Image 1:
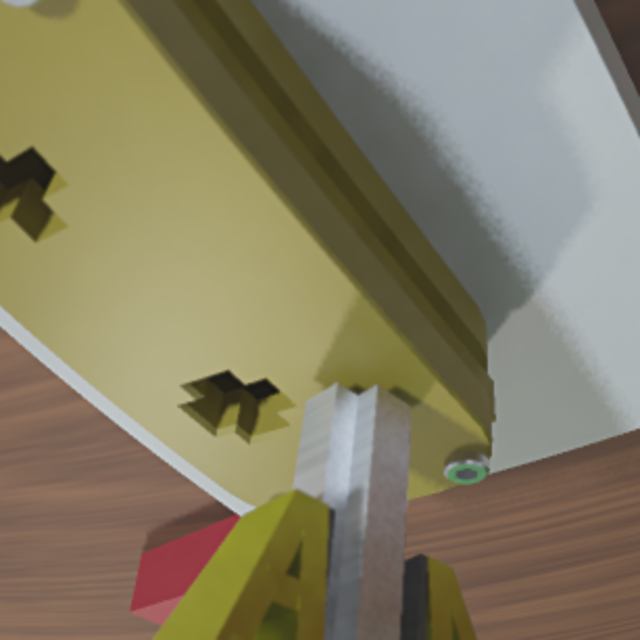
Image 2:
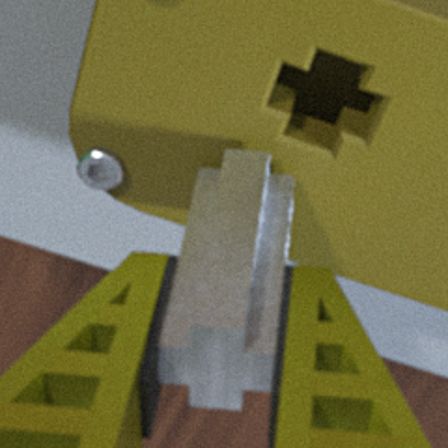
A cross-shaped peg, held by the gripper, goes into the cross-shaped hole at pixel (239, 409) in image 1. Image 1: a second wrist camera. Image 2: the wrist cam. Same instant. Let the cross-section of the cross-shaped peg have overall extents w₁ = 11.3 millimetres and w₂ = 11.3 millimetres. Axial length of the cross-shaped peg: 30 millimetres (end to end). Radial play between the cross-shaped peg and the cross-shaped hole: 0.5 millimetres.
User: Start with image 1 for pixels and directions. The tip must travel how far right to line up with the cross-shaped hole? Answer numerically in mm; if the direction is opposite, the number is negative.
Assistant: -14
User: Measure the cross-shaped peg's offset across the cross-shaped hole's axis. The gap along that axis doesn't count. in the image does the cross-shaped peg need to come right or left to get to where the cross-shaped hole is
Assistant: left
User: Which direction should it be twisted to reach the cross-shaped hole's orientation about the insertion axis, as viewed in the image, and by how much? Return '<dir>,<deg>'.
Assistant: clockwise,15
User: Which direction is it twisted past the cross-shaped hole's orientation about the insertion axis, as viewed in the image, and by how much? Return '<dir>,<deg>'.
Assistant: counterclockwise,15
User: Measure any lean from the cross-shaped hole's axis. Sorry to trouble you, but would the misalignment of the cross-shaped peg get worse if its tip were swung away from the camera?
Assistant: Yes
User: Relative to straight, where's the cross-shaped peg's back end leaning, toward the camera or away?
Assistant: It's leaning toward the camera.
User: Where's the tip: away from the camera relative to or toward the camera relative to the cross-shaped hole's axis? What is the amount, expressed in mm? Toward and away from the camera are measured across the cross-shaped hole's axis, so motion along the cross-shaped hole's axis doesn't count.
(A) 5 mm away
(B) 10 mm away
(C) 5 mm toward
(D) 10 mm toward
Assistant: C
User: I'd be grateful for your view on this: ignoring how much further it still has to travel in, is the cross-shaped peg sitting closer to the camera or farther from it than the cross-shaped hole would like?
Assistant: closer
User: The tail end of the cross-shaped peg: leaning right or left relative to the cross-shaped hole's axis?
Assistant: left
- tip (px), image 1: (359, 415)
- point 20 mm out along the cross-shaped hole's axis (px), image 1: (213, 562)
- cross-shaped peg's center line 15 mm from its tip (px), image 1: (347, 531)
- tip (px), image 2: (246, 188)
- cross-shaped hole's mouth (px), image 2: (323, 104)
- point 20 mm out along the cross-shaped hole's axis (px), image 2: (306, 208)
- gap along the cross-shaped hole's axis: 2 mm
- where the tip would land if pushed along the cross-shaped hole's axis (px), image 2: (248, 180)
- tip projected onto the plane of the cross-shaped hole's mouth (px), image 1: (360, 403)
